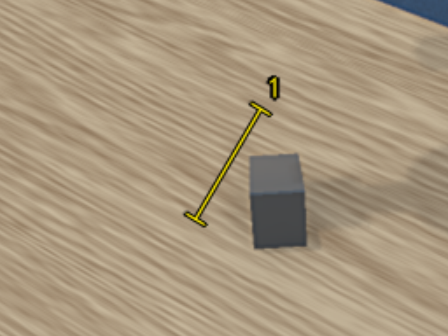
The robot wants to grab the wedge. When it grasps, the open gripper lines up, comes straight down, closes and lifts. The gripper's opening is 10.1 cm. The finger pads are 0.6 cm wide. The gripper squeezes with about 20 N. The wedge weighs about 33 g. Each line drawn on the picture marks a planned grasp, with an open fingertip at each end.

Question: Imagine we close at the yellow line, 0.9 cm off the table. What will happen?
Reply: The fingers miss it, and close on air.
